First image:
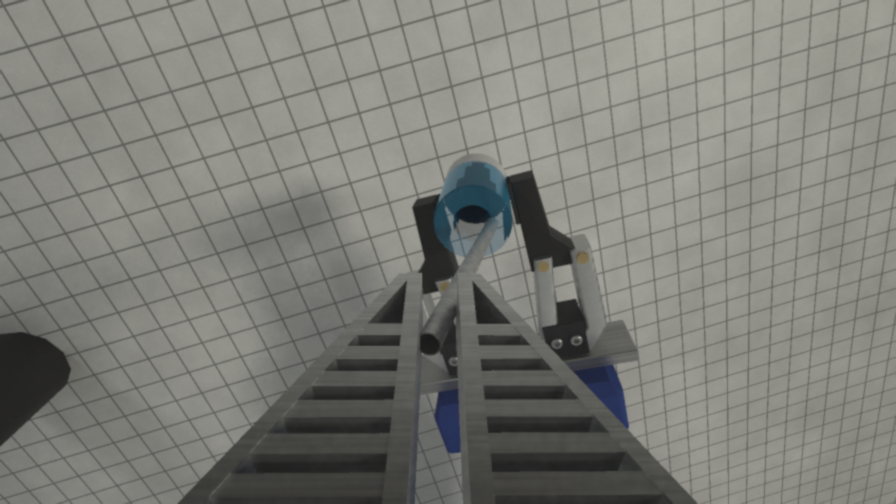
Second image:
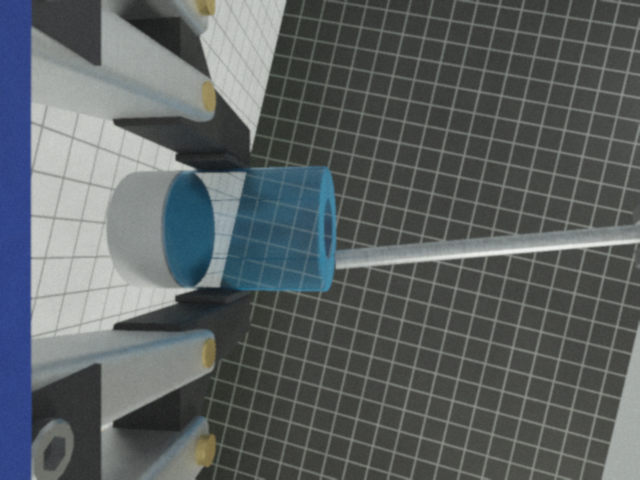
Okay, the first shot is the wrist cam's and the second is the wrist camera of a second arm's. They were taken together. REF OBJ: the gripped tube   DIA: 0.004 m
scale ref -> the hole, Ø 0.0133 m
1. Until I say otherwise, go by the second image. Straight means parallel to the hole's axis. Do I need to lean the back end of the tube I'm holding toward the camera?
Yes.
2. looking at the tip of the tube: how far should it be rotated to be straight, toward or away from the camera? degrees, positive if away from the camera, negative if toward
+10.9°
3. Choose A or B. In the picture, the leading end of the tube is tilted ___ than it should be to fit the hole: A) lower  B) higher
A
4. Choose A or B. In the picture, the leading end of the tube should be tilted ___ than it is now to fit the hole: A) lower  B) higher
B
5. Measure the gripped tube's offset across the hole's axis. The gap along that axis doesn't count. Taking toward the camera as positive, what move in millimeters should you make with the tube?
-0.9 mm
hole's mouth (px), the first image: [472, 223]
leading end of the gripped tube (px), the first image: [492, 223]
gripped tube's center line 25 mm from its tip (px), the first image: [481, 243]
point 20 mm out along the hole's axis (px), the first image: [470, 249]
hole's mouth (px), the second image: [328, 229]
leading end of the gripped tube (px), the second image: [334, 259]
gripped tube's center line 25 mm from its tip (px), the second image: [450, 249]
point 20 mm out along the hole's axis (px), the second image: [423, 228]
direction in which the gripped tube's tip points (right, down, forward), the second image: [-1.00, 0.08, -0.03]
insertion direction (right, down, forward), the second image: [-0.99, 0.00, 0.16]
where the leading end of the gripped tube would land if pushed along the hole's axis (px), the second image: [327, 259]
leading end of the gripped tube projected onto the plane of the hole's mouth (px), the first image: [492, 221]
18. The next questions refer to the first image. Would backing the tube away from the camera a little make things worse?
No
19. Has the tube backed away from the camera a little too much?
No
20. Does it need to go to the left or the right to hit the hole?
left
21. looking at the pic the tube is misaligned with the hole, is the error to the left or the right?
to the right
